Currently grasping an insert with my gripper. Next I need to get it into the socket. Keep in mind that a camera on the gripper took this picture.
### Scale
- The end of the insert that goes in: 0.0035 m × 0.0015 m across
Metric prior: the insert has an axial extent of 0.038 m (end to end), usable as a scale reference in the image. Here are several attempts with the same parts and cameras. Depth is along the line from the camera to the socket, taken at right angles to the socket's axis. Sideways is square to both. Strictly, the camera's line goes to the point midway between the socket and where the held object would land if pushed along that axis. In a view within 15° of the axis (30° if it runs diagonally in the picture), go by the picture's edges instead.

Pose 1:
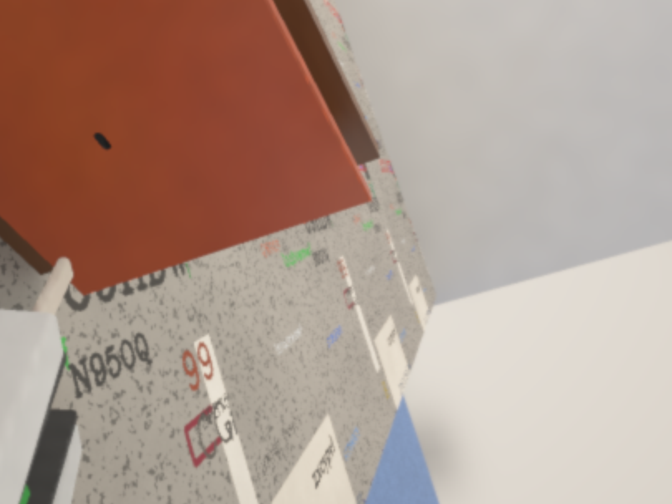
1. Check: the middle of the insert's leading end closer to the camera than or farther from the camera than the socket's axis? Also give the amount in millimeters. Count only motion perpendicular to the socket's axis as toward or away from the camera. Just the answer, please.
closer, 3.2 mm
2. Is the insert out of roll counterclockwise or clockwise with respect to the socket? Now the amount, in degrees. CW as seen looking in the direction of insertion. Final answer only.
clockwise, 23°
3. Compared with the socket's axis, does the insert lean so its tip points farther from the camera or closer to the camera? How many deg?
farther, 6°
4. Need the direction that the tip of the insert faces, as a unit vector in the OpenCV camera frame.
[0.01, -0.51, 0.86]

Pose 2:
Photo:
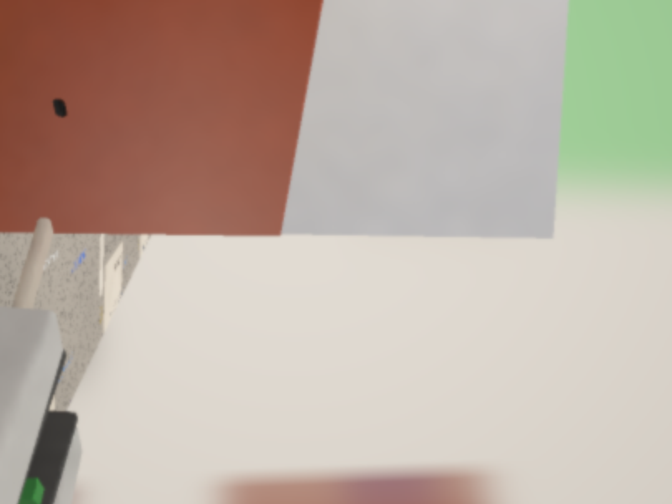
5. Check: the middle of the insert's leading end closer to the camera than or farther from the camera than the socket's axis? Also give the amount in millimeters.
closer, 2.8 mm
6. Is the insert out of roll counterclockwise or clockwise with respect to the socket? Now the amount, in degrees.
0°
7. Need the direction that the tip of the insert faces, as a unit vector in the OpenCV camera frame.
[-0.04, -0.73, 0.69]

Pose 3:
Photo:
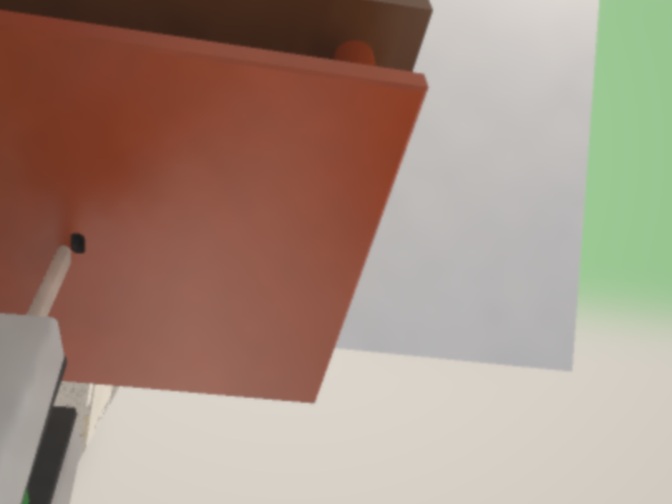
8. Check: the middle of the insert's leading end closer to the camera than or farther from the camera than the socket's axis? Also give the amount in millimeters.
farther, 2.5 mm
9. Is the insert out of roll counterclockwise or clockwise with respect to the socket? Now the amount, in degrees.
0°
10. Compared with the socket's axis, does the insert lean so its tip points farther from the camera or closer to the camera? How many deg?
farther, 1°
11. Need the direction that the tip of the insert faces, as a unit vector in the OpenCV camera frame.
[0.03, -0.58, 0.82]

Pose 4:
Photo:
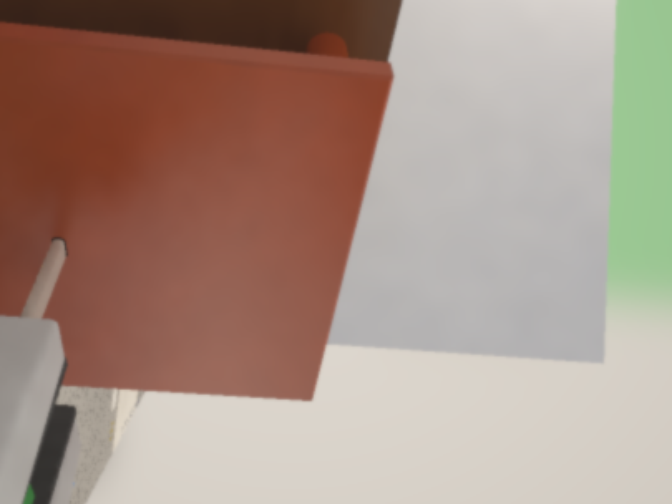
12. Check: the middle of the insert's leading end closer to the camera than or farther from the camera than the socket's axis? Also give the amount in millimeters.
0.0 mm
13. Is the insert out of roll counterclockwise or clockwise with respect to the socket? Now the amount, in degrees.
0°
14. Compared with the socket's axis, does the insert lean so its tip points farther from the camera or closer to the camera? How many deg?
0°
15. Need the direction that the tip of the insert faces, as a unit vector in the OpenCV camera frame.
[0.00, -0.61, 0.79]

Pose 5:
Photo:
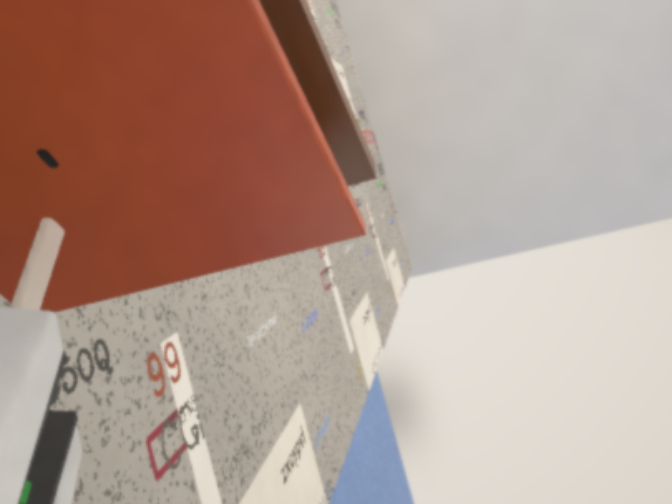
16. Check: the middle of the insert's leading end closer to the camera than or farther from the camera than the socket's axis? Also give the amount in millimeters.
closer, 4.1 mm
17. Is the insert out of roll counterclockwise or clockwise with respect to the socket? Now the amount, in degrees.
clockwise, 2°
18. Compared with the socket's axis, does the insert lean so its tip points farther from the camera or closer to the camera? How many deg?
closer, 5°
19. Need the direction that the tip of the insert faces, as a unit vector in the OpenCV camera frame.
[0.01, -0.73, 0.69]

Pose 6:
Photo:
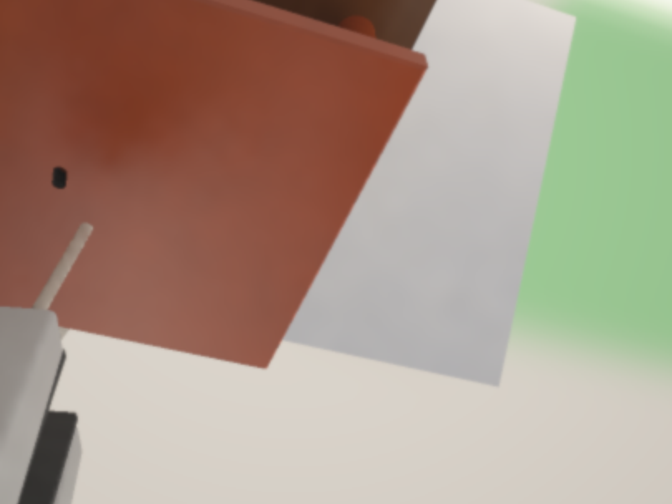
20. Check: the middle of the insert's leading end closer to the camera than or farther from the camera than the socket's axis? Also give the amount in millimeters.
farther, 0.4 mm
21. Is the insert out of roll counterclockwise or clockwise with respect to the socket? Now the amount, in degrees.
clockwise, 13°
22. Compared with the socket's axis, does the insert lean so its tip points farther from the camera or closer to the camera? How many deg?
closer, 13°
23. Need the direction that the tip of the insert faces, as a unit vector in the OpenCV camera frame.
[0.23, -0.71, 0.67]

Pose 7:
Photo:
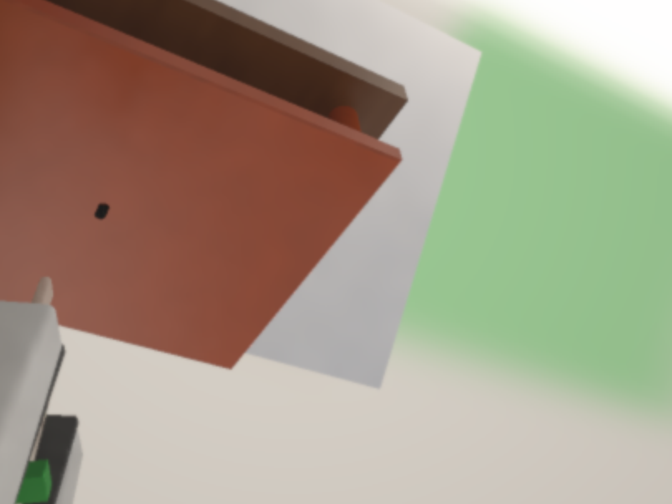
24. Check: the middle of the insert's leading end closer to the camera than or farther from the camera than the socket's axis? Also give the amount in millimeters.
closer, 0.9 mm
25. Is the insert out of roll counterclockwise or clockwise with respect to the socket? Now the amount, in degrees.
counterclockwise, 24°
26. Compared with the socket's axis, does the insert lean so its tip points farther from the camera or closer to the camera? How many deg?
farther, 16°
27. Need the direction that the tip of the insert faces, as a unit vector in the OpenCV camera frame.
[-0.15, -0.40, 0.90]

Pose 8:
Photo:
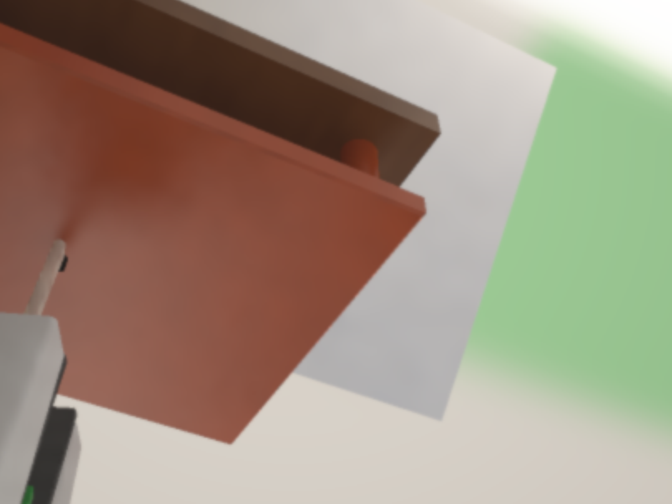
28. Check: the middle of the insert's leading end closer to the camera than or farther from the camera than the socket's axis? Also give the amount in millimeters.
closer, 2.8 mm
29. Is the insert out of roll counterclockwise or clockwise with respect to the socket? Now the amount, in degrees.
counterclockwise, 7°
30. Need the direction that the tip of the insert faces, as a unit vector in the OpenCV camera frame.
[0.00, -0.61, 0.79]
